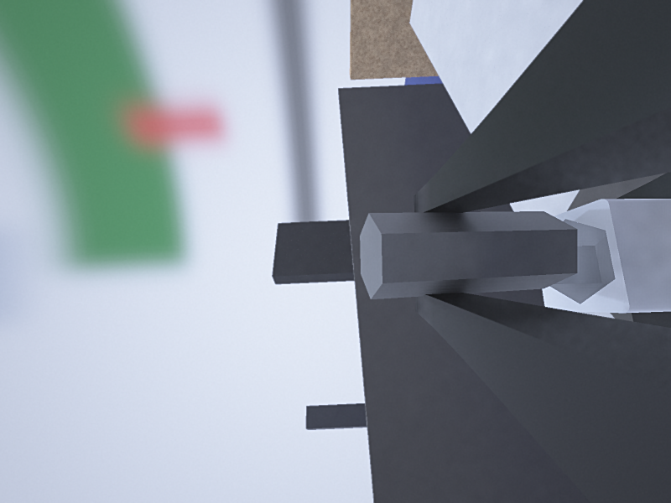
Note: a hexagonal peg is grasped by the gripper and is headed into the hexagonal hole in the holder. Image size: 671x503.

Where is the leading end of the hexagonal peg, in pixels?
(544, 250)

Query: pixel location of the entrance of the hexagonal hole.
(572, 260)

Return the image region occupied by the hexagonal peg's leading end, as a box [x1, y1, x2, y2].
[517, 213, 577, 287]

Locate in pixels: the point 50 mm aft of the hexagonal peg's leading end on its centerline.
(397, 255)

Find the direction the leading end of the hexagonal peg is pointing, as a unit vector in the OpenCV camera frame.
[0.99, -0.03, 0.16]

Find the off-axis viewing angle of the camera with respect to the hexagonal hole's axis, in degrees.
46°

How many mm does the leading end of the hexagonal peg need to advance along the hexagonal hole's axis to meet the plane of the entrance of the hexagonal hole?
10.0 mm

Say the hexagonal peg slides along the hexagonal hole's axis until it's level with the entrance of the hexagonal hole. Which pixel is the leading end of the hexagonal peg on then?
(572, 249)

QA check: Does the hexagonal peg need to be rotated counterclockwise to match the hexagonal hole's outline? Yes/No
Yes

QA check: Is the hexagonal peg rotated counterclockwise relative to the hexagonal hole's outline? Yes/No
No

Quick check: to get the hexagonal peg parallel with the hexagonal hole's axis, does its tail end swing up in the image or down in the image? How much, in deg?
Up, 1°

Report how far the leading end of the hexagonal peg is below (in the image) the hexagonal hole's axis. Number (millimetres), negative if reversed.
-3.5

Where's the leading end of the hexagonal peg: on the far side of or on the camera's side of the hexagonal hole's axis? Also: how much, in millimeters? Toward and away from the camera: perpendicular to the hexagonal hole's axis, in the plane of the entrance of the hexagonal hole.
Camera's side, 0.2 mm

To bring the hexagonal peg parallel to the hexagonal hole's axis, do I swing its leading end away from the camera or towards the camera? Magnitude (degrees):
Towards, 5°

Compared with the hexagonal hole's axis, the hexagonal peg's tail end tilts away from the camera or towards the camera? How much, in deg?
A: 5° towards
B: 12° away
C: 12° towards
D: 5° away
A

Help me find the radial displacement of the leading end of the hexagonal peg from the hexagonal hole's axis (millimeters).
3.5 mm
